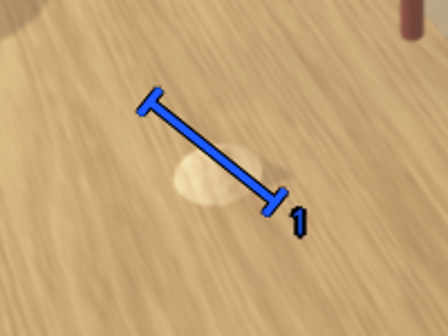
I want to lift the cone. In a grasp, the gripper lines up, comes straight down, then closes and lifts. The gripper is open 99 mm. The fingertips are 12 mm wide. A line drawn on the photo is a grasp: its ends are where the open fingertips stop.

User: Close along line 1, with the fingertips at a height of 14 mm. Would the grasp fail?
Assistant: Yes.
